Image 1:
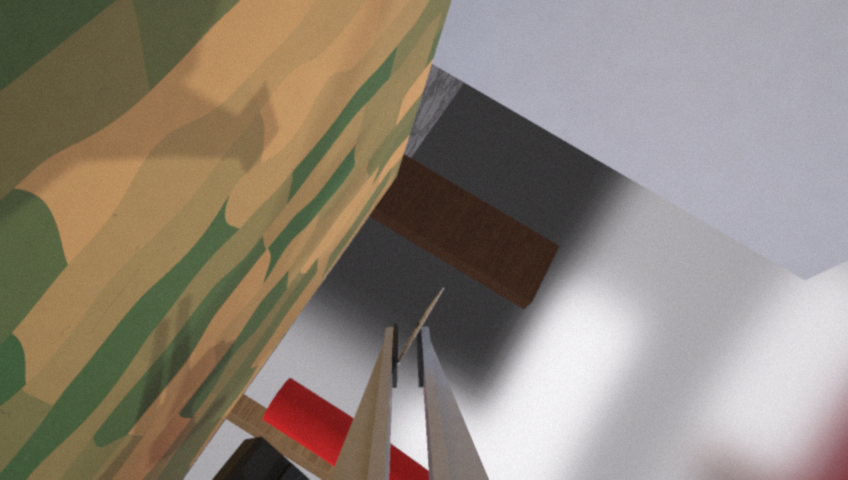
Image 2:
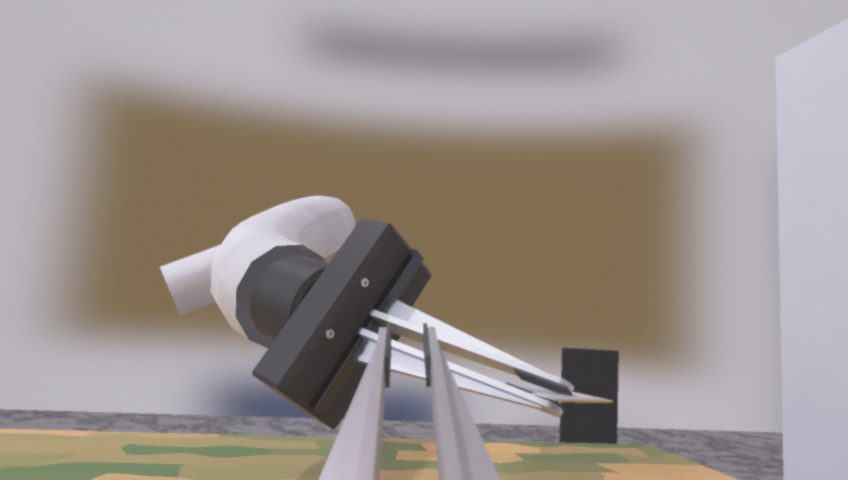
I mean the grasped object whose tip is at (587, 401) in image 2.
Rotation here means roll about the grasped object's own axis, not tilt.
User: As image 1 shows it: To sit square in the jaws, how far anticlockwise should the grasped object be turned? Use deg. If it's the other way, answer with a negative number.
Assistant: 32
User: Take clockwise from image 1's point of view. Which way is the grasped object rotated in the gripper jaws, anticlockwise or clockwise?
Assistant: Clockwise
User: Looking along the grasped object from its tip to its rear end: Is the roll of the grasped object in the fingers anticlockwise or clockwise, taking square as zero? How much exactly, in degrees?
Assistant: Anticlockwise, 32°
